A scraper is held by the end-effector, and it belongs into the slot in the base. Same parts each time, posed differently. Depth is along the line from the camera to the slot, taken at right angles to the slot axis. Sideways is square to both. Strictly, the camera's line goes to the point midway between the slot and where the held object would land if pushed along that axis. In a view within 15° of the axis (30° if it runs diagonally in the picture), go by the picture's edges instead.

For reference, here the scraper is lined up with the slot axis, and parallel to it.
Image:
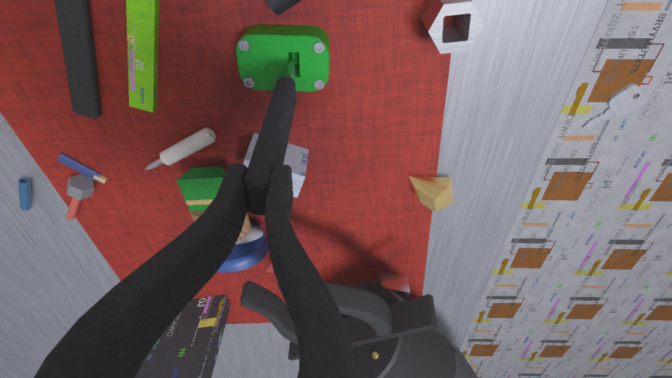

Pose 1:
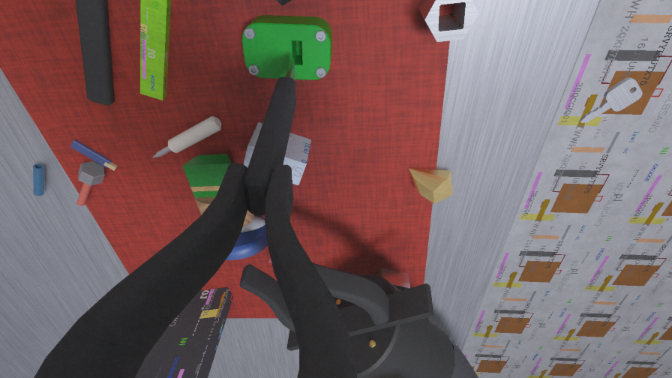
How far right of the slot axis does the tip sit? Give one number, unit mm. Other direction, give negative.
1.1
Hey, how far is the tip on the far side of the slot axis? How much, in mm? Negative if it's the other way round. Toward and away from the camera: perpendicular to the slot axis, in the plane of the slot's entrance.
2.2
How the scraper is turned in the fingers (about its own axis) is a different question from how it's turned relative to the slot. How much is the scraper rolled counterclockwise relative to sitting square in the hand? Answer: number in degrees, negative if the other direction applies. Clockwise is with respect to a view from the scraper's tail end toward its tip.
0
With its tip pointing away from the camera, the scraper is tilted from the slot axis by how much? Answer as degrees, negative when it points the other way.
-1
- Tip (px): (293, 67)
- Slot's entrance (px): (297, 53)
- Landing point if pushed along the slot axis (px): (297, 57)

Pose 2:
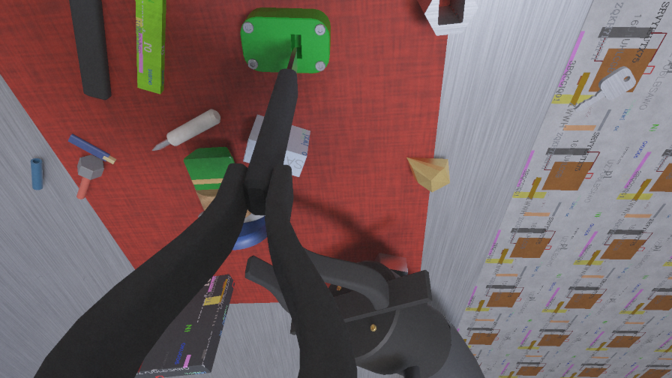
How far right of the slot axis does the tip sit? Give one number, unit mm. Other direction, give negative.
1.1
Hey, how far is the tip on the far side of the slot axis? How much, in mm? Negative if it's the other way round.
-2.3
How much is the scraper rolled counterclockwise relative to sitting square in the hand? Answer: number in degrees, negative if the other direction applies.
0
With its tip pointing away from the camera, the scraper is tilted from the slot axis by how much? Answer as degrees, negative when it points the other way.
-2
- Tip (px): (295, 56)
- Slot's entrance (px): (296, 47)
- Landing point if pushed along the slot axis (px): (299, 44)

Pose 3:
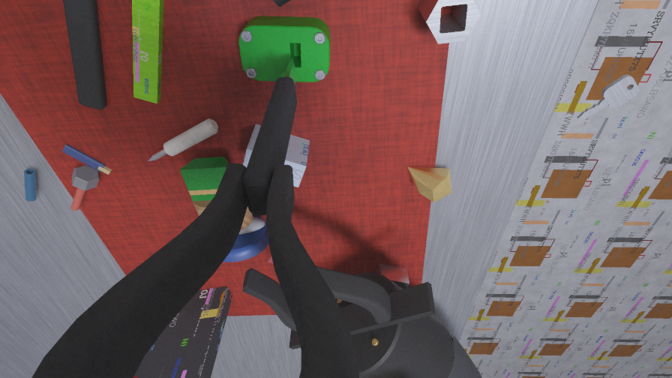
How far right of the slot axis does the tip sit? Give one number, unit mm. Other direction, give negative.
0.6
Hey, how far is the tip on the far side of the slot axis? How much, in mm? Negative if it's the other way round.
2.2
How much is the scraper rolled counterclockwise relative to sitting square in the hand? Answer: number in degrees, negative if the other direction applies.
5
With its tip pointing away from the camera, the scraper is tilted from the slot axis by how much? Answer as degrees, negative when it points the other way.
0
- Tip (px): (293, 67)
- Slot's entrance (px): (295, 55)
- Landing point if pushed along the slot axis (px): (295, 59)

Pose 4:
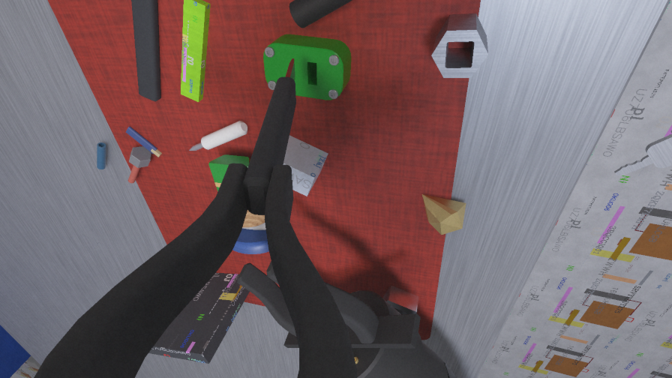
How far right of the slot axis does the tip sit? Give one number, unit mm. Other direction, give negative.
-3.6
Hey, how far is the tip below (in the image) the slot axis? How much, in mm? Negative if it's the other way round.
-10.9
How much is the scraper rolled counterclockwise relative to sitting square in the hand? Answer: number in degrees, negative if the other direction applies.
0
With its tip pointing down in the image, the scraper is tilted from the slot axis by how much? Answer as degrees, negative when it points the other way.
-1
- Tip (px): (293, 67)
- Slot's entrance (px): (312, 74)
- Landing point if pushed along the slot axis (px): (305, 55)

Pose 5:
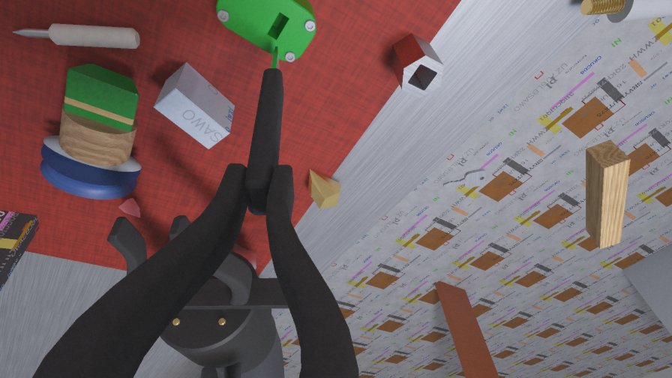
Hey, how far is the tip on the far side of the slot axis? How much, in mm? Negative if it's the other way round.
11.1
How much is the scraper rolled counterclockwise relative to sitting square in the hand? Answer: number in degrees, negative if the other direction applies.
0
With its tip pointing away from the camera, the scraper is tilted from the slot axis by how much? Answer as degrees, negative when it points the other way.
1
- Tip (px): (277, 55)
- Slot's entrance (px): (278, 26)
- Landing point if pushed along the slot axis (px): (277, 46)

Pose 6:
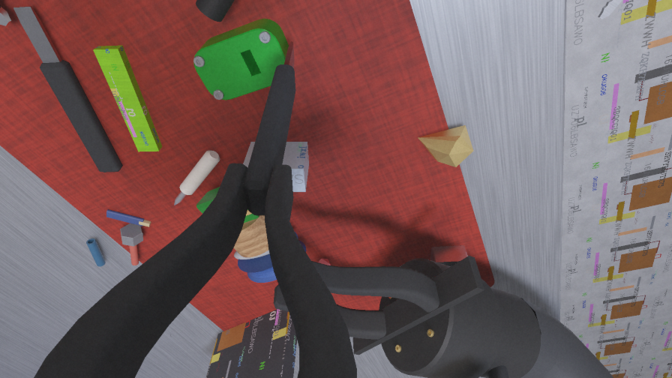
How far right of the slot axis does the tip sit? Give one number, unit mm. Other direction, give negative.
18.0
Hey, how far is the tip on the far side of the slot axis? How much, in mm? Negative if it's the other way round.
-19.3
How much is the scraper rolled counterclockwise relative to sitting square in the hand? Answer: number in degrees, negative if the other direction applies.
0
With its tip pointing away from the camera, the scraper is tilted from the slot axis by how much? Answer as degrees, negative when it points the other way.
-5
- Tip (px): (292, 50)
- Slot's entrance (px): (250, 63)
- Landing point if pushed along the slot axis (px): (293, 47)
